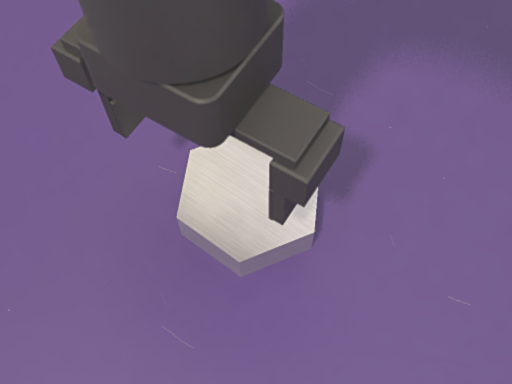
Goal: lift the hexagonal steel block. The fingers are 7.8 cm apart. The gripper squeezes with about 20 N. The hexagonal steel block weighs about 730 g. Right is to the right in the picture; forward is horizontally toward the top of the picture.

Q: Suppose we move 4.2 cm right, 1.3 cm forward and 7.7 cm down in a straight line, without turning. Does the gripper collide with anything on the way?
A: Yes
